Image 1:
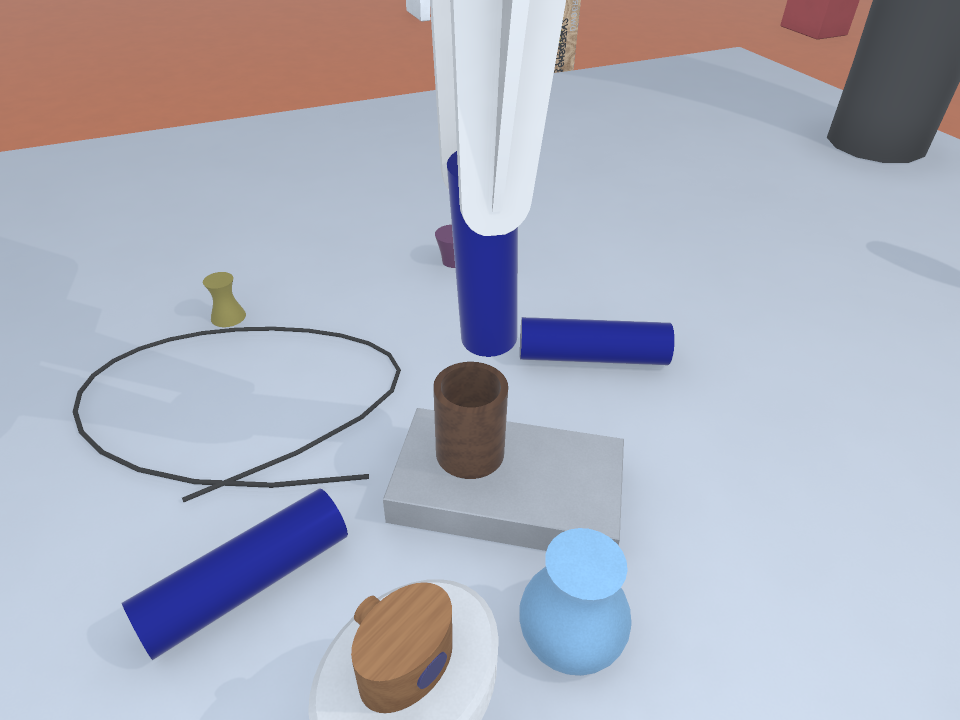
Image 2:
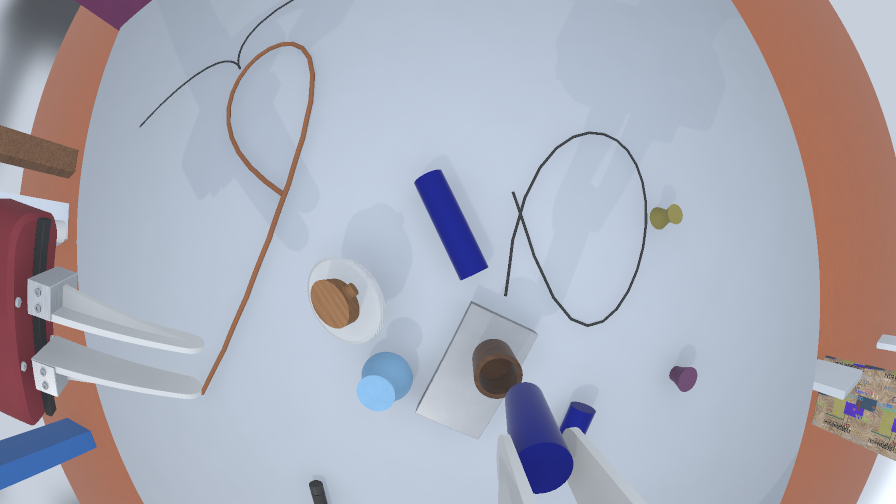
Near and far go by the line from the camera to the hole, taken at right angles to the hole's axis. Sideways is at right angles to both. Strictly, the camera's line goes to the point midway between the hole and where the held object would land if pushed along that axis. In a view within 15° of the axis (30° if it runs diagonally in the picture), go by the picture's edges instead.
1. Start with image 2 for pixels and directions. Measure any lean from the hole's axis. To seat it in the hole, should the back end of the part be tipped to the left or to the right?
right
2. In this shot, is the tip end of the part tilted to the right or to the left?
It's tilted to the right.
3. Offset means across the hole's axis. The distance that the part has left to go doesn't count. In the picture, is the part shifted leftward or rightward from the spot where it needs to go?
It's shifted rightward.
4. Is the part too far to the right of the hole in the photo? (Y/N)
Y
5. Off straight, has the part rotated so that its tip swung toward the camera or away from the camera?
Away from the camera
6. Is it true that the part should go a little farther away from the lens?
No
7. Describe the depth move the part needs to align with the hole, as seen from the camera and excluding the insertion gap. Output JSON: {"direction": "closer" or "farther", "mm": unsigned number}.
{"direction": "closer", "mm": 14.9}
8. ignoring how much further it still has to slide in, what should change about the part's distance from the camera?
make it closer
